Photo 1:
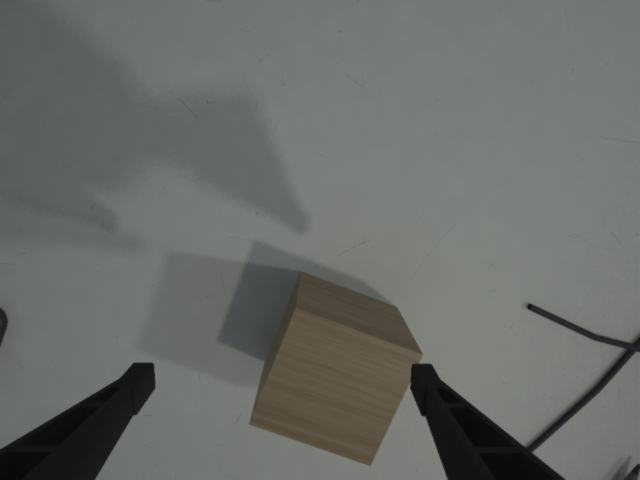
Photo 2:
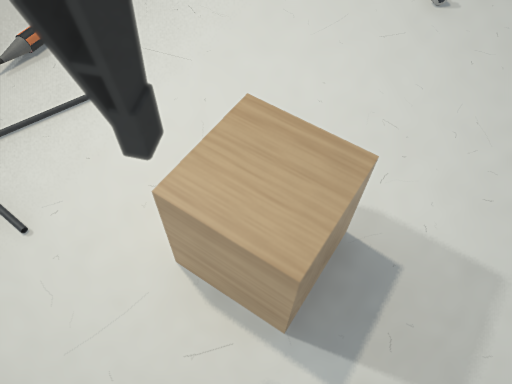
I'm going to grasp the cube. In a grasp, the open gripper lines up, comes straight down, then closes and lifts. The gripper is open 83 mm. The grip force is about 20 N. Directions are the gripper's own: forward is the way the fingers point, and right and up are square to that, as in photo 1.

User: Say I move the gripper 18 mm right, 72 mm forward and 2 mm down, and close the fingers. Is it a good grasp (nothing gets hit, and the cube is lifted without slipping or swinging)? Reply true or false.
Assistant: false
